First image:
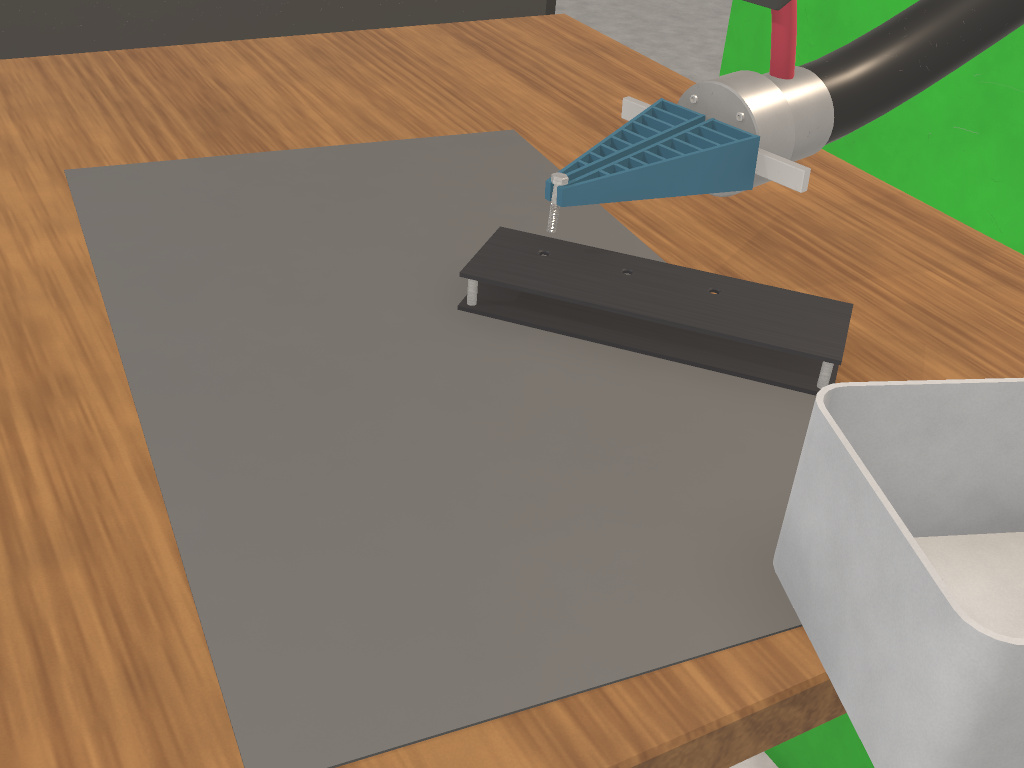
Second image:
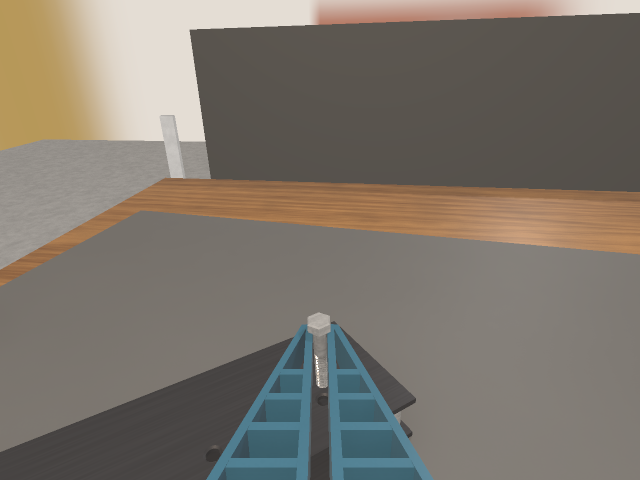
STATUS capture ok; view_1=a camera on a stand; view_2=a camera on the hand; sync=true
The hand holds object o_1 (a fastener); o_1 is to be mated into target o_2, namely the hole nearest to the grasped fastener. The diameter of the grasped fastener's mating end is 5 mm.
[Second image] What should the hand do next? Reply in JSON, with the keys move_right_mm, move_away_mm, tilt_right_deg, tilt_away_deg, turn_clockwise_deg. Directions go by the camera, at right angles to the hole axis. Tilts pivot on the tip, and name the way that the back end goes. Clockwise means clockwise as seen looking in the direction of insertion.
{"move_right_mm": 0.1, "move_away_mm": 3.4, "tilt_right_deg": 2, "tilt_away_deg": 3, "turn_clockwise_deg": 0}

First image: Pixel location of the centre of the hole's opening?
(544, 252)

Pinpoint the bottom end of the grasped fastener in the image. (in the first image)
(551, 230)

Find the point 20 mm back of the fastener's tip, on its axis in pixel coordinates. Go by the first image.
(557, 194)

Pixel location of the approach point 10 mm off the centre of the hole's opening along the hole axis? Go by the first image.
(545, 235)

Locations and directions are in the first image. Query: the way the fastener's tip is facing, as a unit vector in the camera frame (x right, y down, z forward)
[-0.13, 0.84, 0.53]

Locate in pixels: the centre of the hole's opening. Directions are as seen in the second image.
(323, 399)

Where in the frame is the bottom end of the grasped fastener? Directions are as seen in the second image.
(322, 383)

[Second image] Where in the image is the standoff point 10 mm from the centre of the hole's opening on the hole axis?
(323, 380)

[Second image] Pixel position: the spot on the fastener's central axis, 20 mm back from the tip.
(320, 343)

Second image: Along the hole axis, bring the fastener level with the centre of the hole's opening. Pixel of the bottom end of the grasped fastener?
(323, 406)

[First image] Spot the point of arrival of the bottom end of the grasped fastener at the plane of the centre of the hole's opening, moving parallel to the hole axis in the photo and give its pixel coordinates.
(549, 251)
